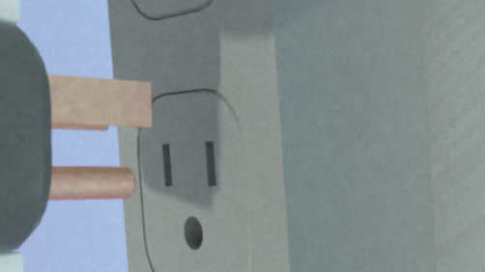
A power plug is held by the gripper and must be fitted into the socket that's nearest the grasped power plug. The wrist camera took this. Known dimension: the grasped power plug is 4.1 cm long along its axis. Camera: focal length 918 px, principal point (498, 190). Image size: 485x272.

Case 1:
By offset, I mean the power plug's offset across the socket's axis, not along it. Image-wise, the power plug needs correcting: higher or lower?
Lower

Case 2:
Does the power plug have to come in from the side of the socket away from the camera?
No

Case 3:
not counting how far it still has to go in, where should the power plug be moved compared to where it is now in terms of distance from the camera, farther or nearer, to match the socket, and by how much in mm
farther, 4.4 mm

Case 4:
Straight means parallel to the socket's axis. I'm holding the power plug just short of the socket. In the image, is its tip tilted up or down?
Down

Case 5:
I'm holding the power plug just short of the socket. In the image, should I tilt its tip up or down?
Up
